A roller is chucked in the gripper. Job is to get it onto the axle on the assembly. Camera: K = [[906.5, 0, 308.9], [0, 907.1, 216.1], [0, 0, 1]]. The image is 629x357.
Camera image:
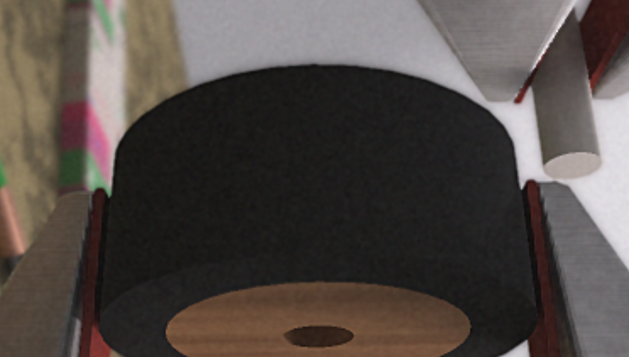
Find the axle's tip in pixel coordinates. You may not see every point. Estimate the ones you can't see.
(572, 166)

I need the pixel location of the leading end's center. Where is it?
(314, 173)

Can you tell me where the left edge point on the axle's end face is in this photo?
(542, 169)

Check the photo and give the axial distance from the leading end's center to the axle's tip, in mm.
0.2 mm

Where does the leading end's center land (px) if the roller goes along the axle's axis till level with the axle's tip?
(314, 172)
